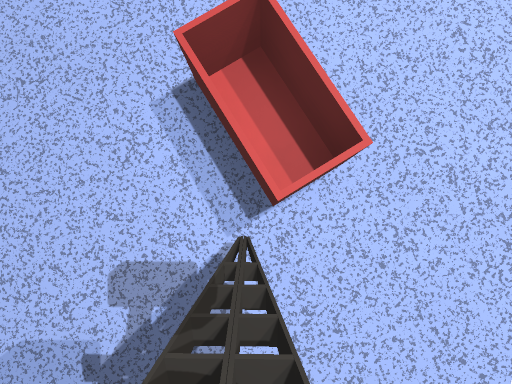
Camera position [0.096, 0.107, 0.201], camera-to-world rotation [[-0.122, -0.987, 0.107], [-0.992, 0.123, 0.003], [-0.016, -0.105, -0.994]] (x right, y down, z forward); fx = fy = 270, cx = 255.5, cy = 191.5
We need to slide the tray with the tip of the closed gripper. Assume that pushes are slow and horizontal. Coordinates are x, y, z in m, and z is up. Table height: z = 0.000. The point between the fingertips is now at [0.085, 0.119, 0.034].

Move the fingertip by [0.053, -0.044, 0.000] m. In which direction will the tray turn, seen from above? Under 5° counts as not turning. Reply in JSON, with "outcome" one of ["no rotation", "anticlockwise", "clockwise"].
{"outcome": "anticlockwise"}

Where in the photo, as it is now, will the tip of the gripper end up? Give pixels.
[303, 147]

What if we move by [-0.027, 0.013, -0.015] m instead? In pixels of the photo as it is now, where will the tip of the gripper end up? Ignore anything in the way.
[230, 283]

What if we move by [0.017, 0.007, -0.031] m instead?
[234, 215]

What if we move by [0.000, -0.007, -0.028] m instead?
[256, 236]

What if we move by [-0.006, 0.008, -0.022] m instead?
[235, 249]

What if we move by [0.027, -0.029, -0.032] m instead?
[280, 195]

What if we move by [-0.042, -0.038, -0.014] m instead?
[312, 297]

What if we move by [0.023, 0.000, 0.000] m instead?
[239, 203]
